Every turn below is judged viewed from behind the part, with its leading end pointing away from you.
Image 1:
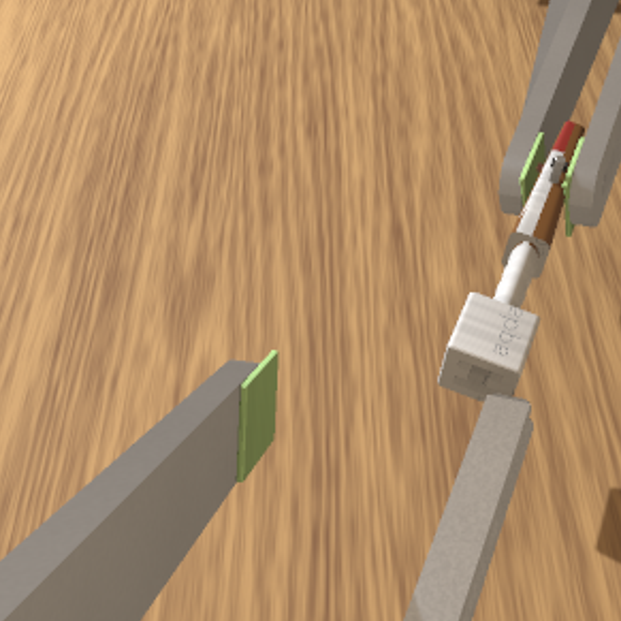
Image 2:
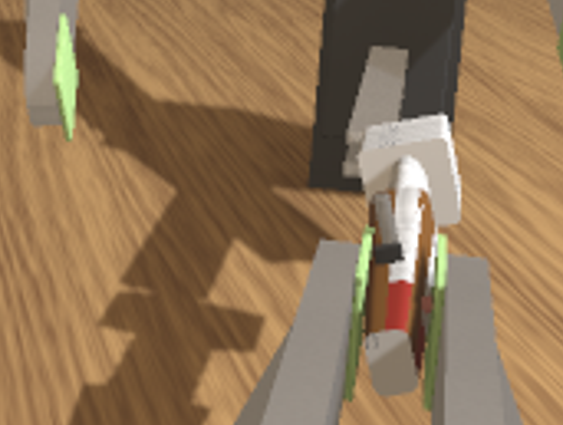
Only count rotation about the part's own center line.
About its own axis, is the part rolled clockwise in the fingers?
no
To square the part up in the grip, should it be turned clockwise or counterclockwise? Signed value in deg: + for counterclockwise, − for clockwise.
-17
